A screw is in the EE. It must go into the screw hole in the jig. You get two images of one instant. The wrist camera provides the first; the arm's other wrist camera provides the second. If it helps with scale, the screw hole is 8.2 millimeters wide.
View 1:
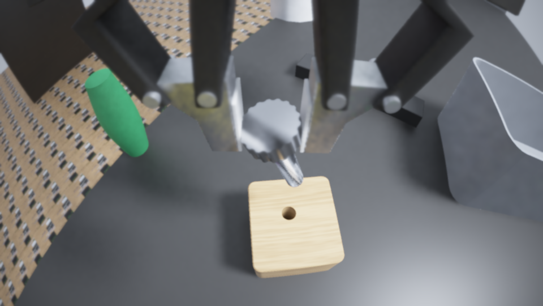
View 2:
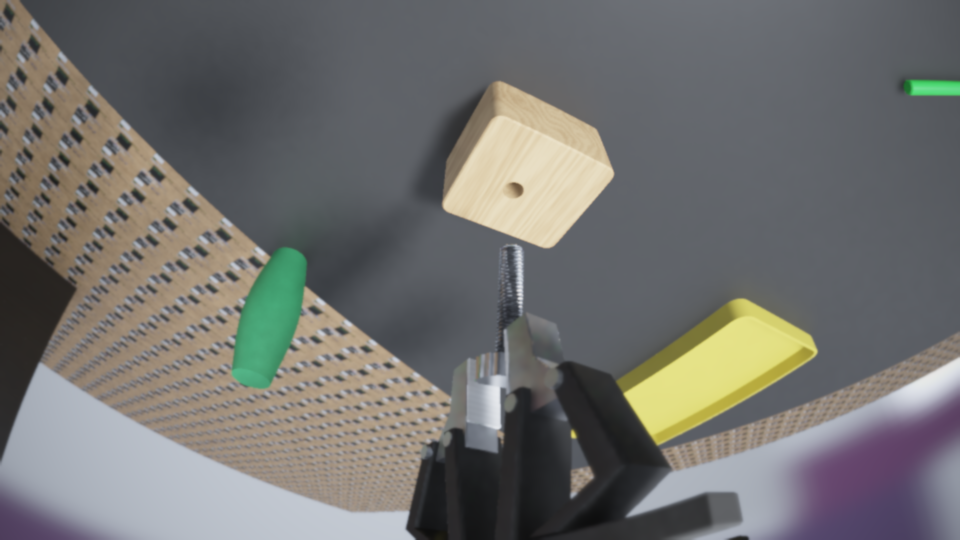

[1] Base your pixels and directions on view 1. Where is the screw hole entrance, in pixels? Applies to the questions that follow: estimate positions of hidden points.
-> [288, 213]
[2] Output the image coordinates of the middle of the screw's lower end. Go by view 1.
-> [294, 179]
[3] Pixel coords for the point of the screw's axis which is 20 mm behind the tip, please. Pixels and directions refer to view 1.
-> [285, 159]
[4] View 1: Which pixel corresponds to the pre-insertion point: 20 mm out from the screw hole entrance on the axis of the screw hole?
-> [291, 198]
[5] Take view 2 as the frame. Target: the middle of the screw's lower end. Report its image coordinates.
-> [511, 249]
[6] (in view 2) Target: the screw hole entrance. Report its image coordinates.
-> [513, 190]
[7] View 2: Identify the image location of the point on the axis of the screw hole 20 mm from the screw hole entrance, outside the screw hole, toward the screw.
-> [516, 225]
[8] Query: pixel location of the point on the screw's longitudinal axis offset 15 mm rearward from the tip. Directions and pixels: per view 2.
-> [510, 291]
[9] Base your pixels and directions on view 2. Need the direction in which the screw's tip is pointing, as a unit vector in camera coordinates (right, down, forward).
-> [0.06, -0.90, 0.42]
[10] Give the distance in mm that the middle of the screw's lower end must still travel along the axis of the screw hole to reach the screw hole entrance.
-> 33.7 mm
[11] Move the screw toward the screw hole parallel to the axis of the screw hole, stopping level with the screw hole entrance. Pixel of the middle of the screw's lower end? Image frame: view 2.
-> [507, 186]
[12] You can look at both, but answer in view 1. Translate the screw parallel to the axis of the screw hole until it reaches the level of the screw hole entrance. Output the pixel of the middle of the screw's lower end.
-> [289, 208]
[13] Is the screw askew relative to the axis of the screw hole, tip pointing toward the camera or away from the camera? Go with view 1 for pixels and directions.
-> Away
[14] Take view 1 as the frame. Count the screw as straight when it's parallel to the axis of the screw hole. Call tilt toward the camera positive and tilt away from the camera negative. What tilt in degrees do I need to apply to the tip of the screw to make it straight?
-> +9°
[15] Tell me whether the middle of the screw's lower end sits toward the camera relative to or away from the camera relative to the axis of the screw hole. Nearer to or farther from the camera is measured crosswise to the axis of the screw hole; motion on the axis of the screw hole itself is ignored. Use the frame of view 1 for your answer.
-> Away
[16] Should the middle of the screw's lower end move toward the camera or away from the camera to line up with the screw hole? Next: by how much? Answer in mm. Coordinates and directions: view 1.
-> 3.1 mm toward
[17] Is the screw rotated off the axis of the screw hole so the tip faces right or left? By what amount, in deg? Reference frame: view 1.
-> 14 degrees right
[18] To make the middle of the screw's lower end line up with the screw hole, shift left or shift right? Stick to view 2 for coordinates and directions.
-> Right
